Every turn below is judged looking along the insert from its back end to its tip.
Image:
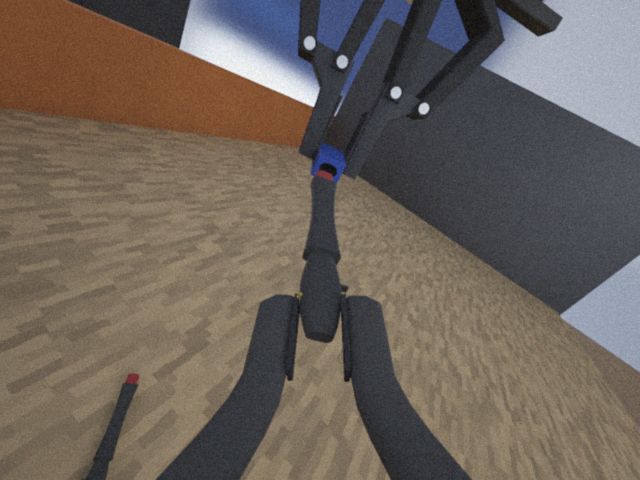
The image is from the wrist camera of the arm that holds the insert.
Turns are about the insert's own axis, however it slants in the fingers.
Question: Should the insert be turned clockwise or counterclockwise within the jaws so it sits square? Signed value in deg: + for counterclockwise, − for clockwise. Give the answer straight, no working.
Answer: 21
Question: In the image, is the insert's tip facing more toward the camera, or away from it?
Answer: away
